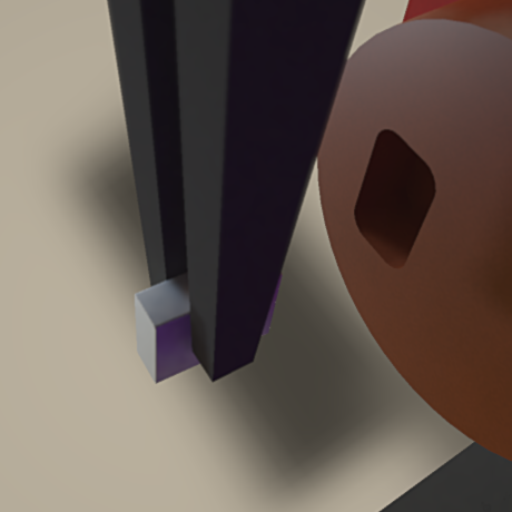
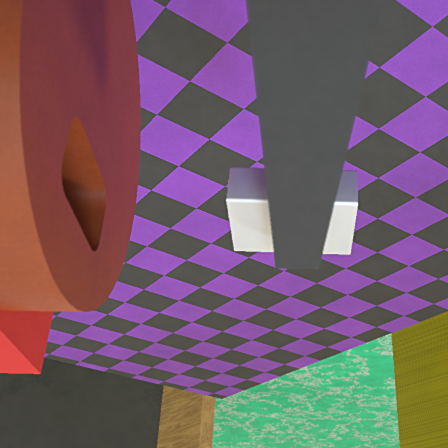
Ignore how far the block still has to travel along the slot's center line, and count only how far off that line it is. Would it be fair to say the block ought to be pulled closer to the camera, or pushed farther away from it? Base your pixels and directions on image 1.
pulled

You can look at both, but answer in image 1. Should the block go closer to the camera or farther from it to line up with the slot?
Closer

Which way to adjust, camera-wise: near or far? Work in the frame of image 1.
Near.

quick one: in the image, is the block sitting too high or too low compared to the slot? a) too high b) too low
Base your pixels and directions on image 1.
b

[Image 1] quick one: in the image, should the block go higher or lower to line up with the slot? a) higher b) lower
a

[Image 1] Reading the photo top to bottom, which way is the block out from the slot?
Toward the bottom

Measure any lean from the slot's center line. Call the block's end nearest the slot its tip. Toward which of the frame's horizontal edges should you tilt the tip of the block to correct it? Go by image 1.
Toward the top edge

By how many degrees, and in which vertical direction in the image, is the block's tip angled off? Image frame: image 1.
2° down

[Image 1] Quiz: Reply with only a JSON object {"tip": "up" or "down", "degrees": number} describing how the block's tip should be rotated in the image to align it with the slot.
{"tip": "up", "degrees": 2}
